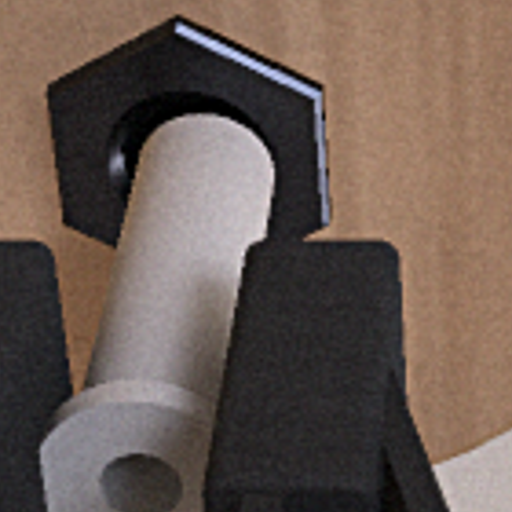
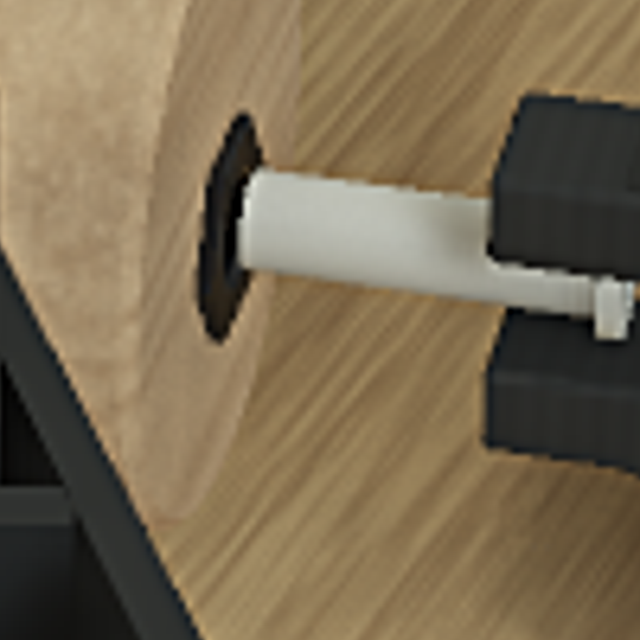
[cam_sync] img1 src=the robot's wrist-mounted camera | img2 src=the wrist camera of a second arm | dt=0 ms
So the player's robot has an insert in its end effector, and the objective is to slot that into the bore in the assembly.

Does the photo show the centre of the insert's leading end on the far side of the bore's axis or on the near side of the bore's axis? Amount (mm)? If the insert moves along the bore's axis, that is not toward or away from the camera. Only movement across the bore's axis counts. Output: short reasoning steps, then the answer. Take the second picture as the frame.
The second picture: tip at (251, 219), bore at (239, 229)
The first picture: tip at (206, 172), bore at (189, 163)
Let g be the gap along the axis, d the offset away from the second picture's camera, and s the offset downward in the second picture
s ≈ -1.0 mm
In the second picture it looks 1.0 mm out along the axis: 0.98 g + 0.21 d = 1.0
In the first picture it looks 0.3 mm out along the axis: 0.54 g + 0.79 d - 0.3 s = 0.3
Solving: g = 1.2 mm, d = -0.8 mm
Answer: 0.8 mm to the near side

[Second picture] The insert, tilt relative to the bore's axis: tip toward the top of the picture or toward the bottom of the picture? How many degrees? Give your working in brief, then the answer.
Tip at (251, 219)
20 mm back along its center line: (477, 250)
If it were straight, that would be at (477, 250)
The difference has a component of 0.0 px toward the top of the picture
At about 11.6 px/mm, that's 0.0 / 11.6 = 0.0 mm
Its tail end leans asin(0.0 / 20) = 0° that way
Answer: 0°
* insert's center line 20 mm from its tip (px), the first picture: (169, 348)
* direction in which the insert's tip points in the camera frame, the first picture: [-0.02, -0.59, 0.81]
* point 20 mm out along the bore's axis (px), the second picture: (463, 260)
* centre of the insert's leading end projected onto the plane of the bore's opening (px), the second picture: (239, 217)
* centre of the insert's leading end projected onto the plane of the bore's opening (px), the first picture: (208, 163)
